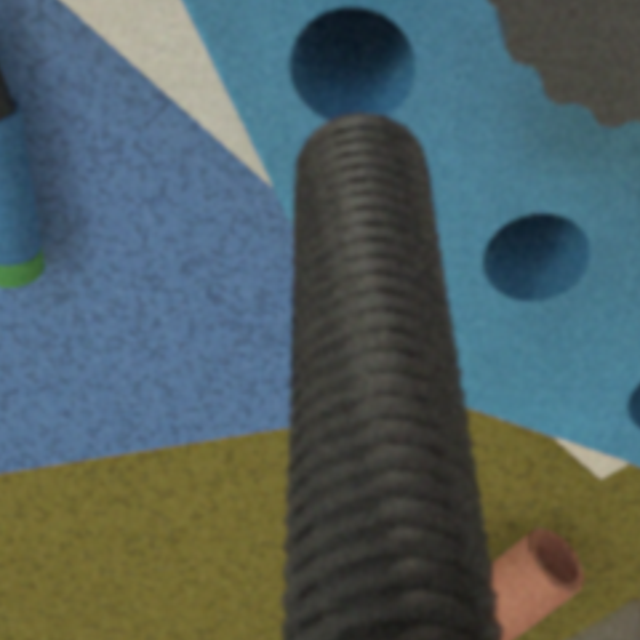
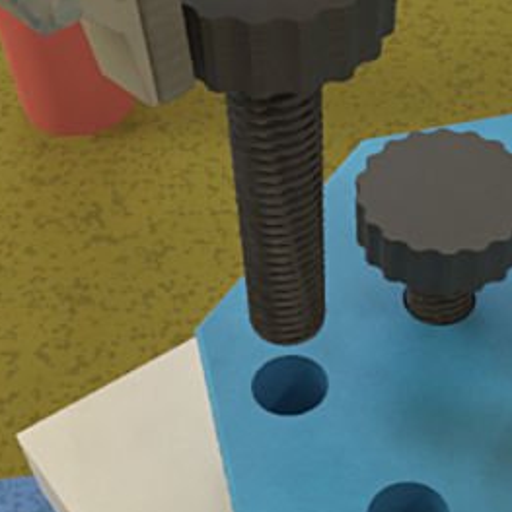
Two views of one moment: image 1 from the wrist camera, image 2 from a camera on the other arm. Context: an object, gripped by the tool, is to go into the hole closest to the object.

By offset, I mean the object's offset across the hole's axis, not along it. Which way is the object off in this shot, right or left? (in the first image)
It's off to the right.

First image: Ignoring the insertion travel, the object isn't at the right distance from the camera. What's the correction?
Bring it closer to the camera.

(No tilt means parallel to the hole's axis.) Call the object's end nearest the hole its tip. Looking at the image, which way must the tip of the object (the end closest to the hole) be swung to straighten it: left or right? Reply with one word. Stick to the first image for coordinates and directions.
right

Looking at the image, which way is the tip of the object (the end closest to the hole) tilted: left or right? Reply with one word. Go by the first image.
left

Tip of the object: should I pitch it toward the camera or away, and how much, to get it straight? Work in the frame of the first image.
Away, 2°

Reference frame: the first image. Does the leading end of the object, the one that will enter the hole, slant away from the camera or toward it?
toward

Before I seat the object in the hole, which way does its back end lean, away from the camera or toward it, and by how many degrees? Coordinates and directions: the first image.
Away from the camera, by 2 degrees.
